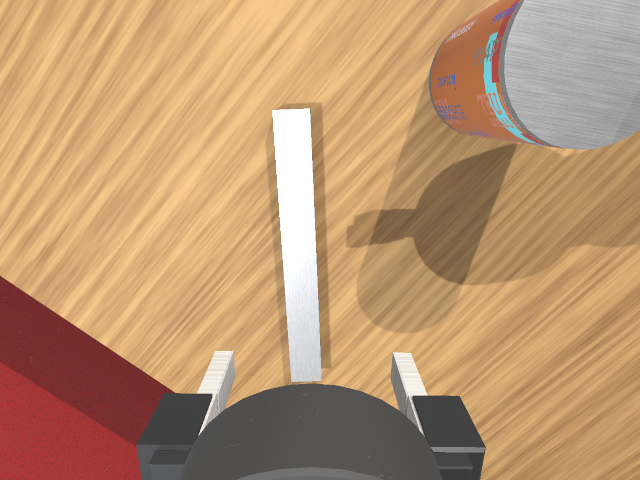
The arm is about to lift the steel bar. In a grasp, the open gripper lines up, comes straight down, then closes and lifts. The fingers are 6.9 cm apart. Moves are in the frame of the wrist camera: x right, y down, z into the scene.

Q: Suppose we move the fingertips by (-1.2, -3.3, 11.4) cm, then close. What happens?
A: It's held firmly, and lifts cleanly.
